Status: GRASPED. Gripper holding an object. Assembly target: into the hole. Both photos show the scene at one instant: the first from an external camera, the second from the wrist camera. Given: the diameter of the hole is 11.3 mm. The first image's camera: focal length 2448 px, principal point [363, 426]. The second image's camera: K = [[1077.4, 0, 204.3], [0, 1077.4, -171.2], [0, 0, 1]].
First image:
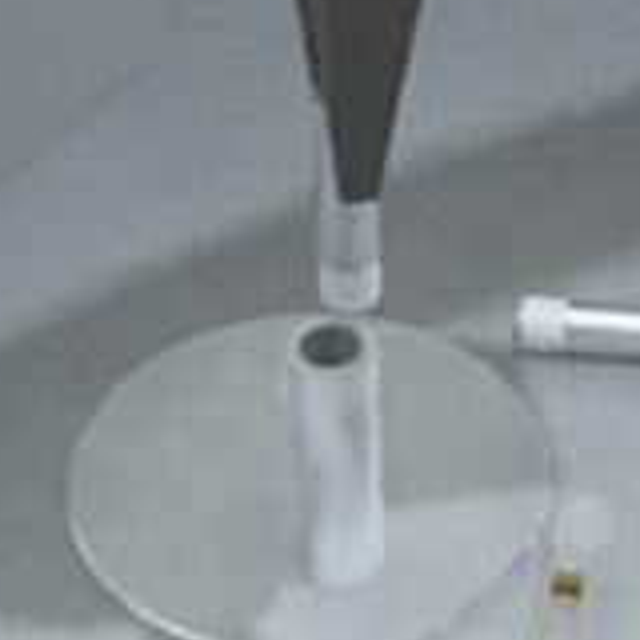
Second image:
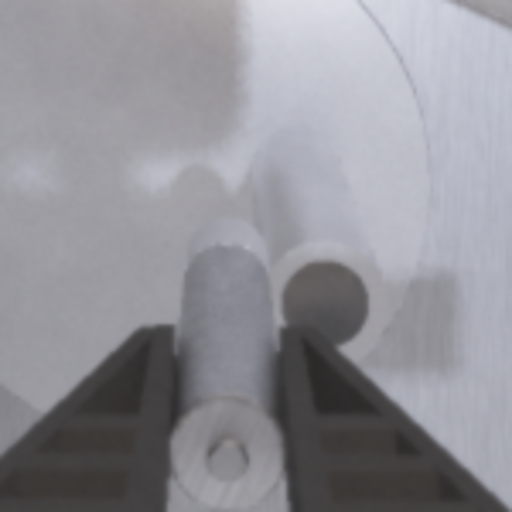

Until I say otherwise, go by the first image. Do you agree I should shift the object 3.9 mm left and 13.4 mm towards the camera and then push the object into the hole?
Yes. It's already straight, so go ahead.
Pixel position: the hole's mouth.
[330, 346]
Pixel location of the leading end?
[350, 294]
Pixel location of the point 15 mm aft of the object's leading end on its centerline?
[348, 229]
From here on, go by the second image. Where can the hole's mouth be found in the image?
[325, 304]
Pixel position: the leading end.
[226, 257]
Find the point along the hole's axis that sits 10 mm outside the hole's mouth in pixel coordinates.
[332, 341]
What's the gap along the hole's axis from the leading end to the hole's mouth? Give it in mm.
0.2 mm
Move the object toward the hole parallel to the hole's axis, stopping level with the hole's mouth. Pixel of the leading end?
[226, 256]
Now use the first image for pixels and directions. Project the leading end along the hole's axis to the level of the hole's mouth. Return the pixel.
[350, 294]
